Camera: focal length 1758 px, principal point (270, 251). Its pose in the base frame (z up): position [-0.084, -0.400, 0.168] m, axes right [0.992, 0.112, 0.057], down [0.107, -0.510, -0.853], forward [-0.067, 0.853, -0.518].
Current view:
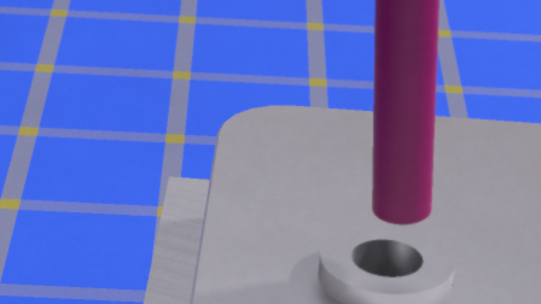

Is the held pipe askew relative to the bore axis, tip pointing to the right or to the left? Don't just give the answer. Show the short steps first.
Tip at (401, 208)
20 mm back along its center line: (405, 58)
If it were straight, that would be at (418, 53)
The difference has a component of 12.5 px to the left
At about 8.96 px/mm, that's 12.5 / 8.96 = 1.4 mm
Its top leans asin(1.4 / 20) = 4° that way, so its tip points to the right
=> Right
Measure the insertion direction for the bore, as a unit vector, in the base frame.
[0.00, 0.00, -1.00]
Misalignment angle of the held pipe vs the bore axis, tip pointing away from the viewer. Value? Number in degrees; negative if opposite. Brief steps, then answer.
Tip at (401, 208)
20 mm back along its center line: (405, 58)
If it were straight, that would be at (418, 53)
The difference has a component of 5.5 px toward the viewer
At about 3.74 px/mm, that's 5.5 / 3.74 = 1.5 mm
Its top leans asin(1.5 / 20) = 4° that way, so its tip points away from the viewer
=> 4
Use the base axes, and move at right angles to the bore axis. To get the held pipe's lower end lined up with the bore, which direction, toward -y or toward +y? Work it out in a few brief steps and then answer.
Move to the right ≈ -1.1 mm, along [1.00, 0.00, 0.00]
Move away from the viewer ≈ 0.7 mm, along [0.00, 1.00, 0.00]
y: -1.1 × 0.0 + 0.7 × 1.0 = 0.7 mm
=> +y
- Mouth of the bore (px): (387, 258)
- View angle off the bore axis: 59 degrees
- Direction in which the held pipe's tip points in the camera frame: [0.02, 0.82, 0.57]
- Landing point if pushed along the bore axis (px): (395, 262)
